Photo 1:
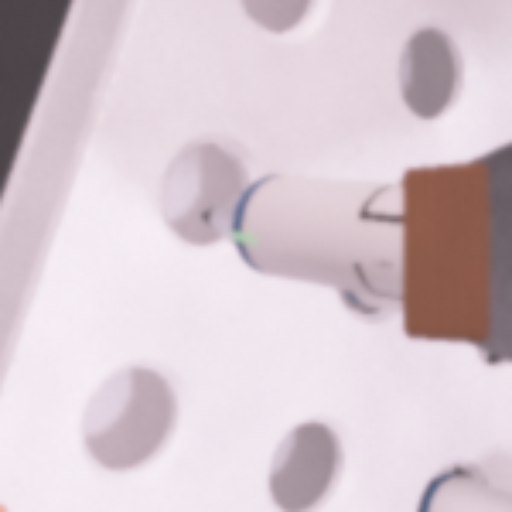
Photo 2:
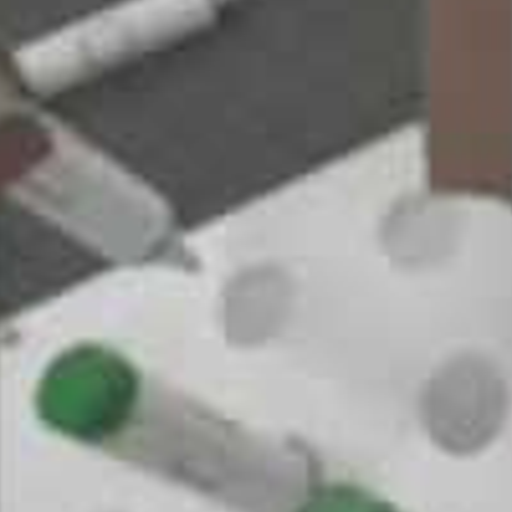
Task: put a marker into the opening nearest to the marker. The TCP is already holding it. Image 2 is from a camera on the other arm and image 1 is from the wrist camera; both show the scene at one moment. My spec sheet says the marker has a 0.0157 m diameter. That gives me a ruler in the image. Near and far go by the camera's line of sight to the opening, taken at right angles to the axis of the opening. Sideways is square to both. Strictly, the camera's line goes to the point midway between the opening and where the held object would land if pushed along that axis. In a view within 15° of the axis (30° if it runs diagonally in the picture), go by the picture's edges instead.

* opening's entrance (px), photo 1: [214, 196]
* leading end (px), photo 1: [205, 216]
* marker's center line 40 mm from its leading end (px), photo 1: [358, 236]
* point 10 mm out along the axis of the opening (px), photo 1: [245, 199]
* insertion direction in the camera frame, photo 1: [-0.59, -0.09, 0.80]
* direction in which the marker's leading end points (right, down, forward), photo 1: [-0.59, -0.09, 0.80]
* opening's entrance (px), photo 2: [252, 307]
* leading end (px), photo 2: [199, 270]
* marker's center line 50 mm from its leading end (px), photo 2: [49, 170]
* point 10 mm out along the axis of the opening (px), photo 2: [227, 290]
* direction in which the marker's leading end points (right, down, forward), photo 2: [0.39, 0.50, 0.77]
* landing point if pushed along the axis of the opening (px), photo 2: [227, 289]
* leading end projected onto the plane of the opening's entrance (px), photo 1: [171, 211]
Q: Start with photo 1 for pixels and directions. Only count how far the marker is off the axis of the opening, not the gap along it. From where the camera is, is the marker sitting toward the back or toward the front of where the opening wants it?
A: front
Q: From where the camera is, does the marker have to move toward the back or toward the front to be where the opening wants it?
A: back
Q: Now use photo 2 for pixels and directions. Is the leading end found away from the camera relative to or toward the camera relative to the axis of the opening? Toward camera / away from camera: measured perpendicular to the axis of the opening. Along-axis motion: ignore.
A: away
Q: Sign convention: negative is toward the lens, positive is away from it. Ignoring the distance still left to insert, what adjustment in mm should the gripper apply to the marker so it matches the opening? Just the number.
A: -9.3
